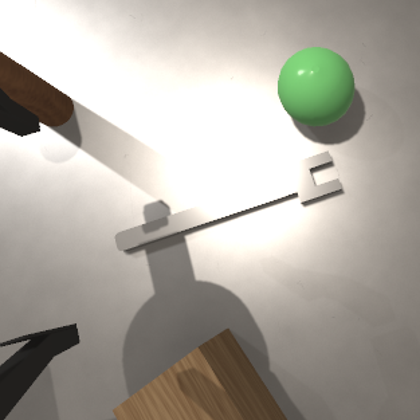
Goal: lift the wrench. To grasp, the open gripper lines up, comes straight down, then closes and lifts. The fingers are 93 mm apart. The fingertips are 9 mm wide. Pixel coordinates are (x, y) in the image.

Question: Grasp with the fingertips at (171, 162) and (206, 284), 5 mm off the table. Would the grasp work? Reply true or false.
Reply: true
